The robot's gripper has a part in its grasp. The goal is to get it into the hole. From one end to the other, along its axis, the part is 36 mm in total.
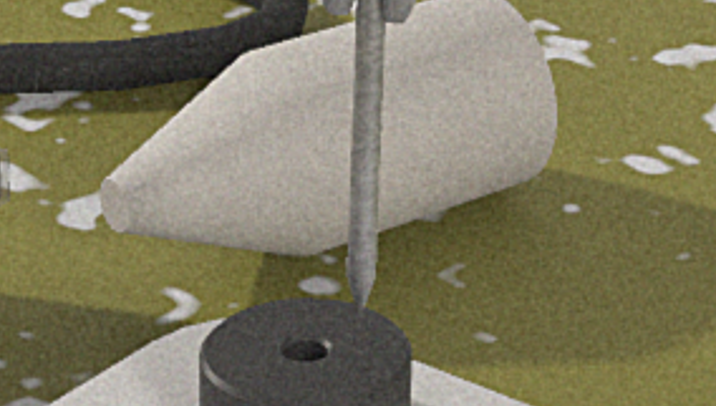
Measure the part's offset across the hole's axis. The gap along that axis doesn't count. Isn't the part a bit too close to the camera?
No
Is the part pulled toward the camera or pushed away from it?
pushed
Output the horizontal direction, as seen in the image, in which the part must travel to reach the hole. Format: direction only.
left
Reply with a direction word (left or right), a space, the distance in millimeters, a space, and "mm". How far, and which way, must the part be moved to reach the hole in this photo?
left 4.3 mm
